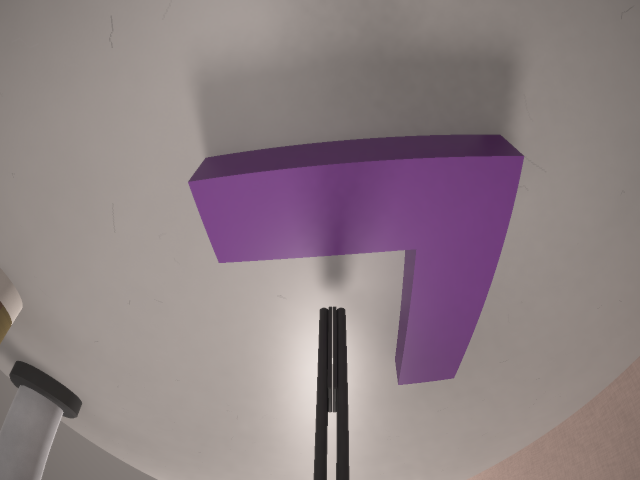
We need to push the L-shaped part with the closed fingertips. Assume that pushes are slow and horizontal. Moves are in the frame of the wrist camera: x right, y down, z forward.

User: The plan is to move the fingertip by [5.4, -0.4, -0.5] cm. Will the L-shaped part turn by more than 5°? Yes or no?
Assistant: Yes

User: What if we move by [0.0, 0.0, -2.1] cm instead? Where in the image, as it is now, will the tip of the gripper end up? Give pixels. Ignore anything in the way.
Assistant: [335, 339]
